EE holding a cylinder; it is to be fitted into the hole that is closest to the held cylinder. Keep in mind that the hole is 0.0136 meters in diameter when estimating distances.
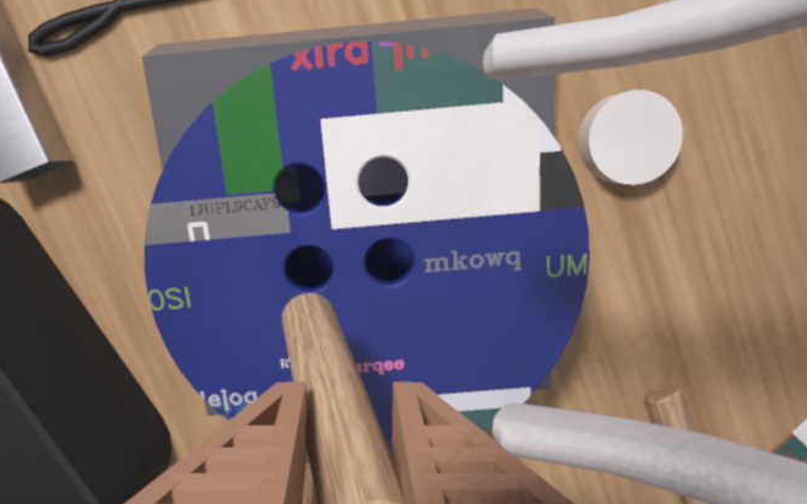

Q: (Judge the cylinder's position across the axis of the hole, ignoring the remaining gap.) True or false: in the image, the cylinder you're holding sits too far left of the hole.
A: False
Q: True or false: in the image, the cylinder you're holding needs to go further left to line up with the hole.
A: True
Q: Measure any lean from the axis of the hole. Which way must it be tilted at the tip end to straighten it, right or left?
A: right
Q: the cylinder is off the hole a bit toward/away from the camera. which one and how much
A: away, 2.3 mm
